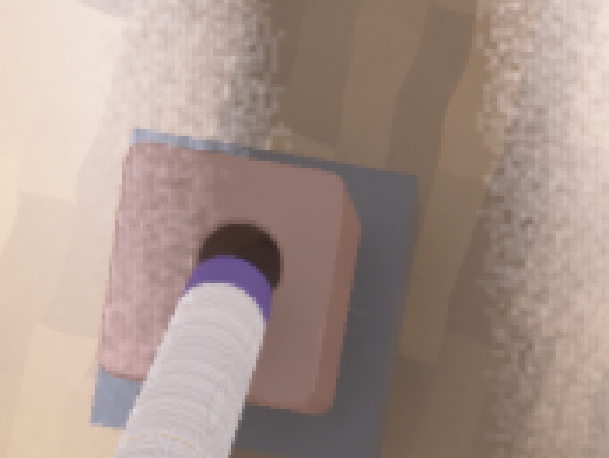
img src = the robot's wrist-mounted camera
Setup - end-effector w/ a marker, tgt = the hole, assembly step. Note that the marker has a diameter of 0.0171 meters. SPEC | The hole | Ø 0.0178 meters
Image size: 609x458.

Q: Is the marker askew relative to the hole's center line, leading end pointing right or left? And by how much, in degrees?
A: right, 1°
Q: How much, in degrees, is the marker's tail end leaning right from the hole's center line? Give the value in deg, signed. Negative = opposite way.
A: -1
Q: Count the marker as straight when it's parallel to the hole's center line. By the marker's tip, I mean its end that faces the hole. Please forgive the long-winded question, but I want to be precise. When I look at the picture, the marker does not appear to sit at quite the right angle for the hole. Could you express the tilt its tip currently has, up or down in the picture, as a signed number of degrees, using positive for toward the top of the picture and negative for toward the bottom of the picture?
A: +35°
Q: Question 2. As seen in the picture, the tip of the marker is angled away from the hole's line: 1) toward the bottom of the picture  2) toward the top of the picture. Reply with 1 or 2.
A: 2
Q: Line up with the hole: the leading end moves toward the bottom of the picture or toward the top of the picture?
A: up
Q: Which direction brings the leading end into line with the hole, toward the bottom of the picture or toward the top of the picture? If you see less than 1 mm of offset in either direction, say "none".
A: up
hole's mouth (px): (238, 265)
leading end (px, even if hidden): (230, 294)
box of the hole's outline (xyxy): [196, 222, 281, 307]
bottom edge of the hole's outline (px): (239, 307)
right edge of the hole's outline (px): (281, 265)
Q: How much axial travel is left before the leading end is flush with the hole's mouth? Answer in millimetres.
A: Unclear from nearly end-on: roughly 6 to 33 mm. A look from the side would settle it.
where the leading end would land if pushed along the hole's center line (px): (239, 301)
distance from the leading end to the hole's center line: 7.5 mm
